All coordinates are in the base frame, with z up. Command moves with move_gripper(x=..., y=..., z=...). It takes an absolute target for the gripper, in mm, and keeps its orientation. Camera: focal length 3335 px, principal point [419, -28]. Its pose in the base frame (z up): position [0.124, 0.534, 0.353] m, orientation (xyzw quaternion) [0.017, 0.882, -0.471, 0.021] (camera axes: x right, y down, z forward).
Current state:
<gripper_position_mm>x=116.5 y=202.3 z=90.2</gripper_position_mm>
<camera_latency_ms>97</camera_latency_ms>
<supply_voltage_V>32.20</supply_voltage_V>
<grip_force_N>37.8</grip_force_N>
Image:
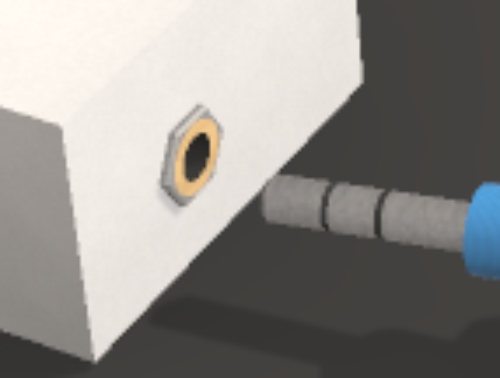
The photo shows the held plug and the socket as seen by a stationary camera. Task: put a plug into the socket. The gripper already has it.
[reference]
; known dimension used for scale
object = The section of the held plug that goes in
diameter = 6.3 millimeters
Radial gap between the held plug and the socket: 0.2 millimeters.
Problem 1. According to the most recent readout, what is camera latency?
97 ms
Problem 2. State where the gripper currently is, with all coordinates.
x=116.5 y=202.3 z=90.2
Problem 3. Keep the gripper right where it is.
move_gripper(x=116.5, y=202.3, z=90.2)
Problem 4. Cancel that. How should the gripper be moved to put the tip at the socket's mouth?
move_gripper(x=125.8, y=195.9, z=92.4)
